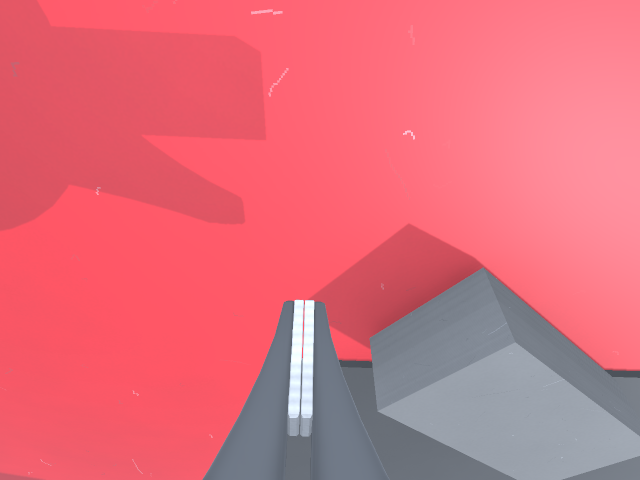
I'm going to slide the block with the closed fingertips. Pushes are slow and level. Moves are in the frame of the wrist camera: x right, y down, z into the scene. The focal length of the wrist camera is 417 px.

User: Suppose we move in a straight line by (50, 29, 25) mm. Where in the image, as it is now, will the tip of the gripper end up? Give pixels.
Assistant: (477, 395)

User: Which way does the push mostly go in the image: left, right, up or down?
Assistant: right

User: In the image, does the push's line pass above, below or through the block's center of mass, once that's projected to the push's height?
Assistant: Through it

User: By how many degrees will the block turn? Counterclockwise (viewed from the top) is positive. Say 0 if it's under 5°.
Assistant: 0

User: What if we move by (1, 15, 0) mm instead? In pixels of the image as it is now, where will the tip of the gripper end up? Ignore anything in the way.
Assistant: (310, 374)

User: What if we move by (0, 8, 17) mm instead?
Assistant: (306, 330)

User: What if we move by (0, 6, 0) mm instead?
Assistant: (304, 336)
